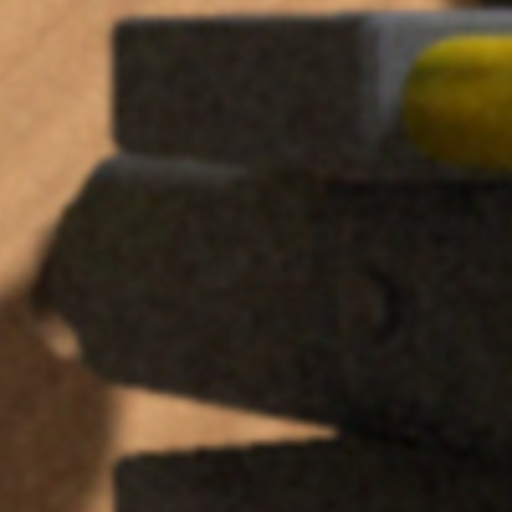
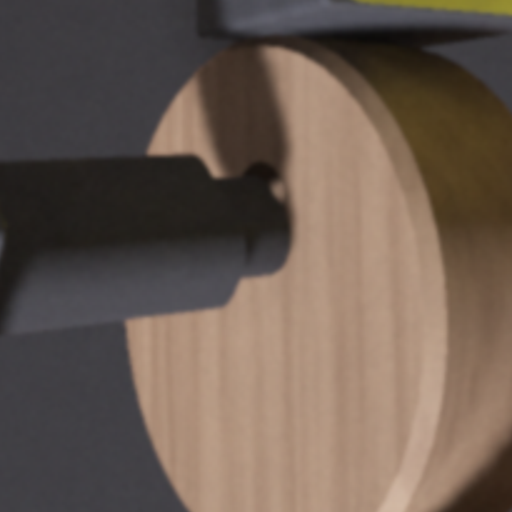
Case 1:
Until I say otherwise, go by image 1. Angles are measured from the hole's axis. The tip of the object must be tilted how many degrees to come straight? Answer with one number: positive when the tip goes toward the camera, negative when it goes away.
-4°
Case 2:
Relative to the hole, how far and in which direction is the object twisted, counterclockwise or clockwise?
It's twisted 46° counterclockwise.
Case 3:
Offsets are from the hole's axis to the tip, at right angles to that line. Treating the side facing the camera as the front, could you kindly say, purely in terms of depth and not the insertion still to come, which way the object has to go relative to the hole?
Toward the back
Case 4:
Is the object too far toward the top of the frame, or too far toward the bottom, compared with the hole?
Too far toward the top
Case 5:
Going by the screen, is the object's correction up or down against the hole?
The correction is down on the screen.
